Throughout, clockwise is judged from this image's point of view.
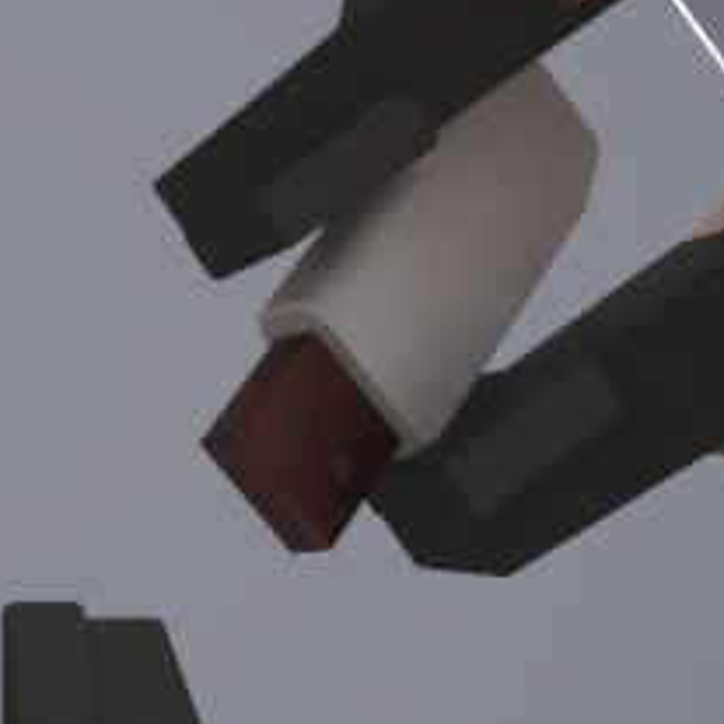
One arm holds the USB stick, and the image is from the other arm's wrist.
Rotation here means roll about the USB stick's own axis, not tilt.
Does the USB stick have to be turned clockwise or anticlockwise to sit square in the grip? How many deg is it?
anticlockwise, 10°
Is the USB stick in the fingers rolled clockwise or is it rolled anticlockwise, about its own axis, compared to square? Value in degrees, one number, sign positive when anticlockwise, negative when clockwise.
-10
